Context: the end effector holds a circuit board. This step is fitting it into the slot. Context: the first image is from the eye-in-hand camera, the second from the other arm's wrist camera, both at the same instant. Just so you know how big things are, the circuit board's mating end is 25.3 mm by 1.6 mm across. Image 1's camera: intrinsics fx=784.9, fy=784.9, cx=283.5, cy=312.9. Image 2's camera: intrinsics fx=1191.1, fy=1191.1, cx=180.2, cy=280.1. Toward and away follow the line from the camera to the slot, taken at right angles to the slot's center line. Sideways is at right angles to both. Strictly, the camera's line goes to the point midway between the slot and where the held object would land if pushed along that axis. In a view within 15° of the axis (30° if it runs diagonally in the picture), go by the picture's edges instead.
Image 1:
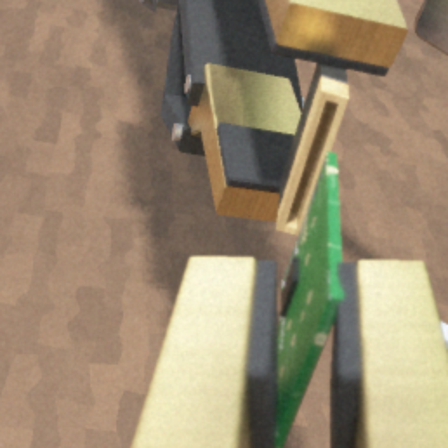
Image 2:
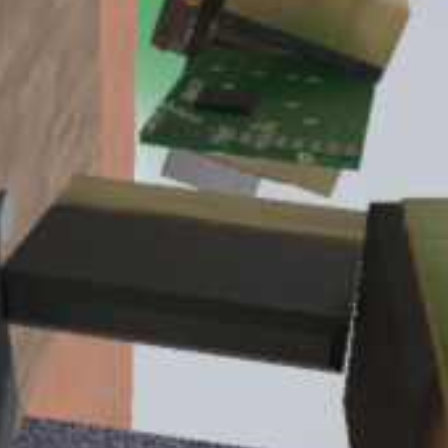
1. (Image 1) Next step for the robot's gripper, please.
It's lined up and straight, so push it straight in.

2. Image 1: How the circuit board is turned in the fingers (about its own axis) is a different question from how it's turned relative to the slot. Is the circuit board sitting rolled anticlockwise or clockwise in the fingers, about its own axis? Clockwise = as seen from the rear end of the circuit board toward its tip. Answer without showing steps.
Clockwise
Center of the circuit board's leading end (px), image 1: [307, 221]
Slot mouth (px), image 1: [310, 167]
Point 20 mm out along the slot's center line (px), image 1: [309, 220]
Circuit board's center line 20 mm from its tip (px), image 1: [306, 289]
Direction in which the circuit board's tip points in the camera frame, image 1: [0.04, -0.58, 0.81]
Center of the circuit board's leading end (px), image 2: [248, 151]
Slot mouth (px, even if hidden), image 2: [217, 216]
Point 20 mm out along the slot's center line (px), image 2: [248, 150]
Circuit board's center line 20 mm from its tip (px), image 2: [271, 100]
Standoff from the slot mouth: 20.3 mm
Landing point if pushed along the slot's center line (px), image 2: [217, 218]
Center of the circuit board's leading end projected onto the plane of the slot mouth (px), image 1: [309, 167]
